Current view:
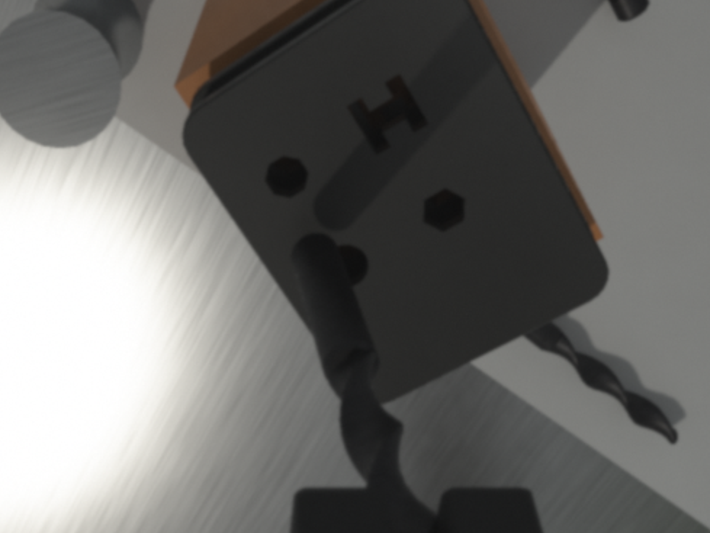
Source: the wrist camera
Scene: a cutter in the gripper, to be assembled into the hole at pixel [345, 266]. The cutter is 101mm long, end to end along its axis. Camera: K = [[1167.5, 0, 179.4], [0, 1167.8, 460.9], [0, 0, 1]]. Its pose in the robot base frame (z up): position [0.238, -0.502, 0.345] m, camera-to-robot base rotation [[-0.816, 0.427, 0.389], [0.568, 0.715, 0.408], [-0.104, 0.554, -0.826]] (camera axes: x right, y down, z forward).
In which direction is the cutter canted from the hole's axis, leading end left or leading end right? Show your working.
Leading end at [314, 253]
50 mm back along its center line: [356, 382]
If it were straight, that would be at [311, 386]
The difference has a component of 45.0 px right
At about 6.61 px/mm, that's 45.0 / 6.61 = 6.8 mm
Its rear end leans asin(6.8 / 50) = 8° that way, so its leading end points left
Answer: Left

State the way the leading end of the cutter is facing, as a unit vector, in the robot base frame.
[0.12, -0.06, -0.99]

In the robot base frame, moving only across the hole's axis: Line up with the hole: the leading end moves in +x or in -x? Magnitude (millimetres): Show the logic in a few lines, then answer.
Move right ≈ 5.8 mm, along [-0.86, 0.51, 0.00]
Move away from the camera ≈ 6.1 mm, along [0.51, 0.86, 0.00]
x: 5.8 × -0.86 + 6.1 × 0.51 = -1.9 mm
Answer: -x, 1.9 mm

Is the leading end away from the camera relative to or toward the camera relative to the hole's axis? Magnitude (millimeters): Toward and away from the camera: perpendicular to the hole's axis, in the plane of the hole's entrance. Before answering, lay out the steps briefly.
Leading end at [314, 253], hole at [345, 266]
Gap along the axis ≈ 7.3 mm
Pushed straight in, it lands at [314, 238]
Its miss has a component of 29.2 px toward the camera
Scale that way ≈ 4.79 px/mm
Offset = 29.2 / 4.79 = 6.1 mm
Answer: Toward, 6.1 mm

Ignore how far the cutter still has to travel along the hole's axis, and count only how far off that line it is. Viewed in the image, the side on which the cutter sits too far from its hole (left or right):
Left

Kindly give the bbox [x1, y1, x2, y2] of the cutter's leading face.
[295, 235, 333, 270]

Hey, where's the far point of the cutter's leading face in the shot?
[314, 270]

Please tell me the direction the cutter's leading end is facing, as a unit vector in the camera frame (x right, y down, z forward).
[-0.03, -0.54, 0.84]

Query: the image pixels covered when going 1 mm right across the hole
5.2
